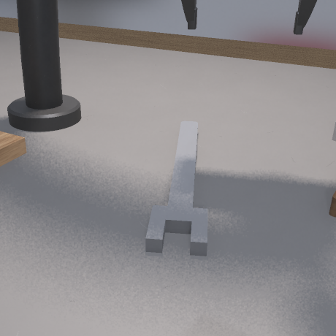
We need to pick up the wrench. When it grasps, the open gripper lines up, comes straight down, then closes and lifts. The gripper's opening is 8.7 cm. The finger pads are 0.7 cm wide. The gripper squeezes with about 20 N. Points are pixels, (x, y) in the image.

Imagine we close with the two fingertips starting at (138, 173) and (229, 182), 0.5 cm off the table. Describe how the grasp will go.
It's held firmly, and lifts cleanly.
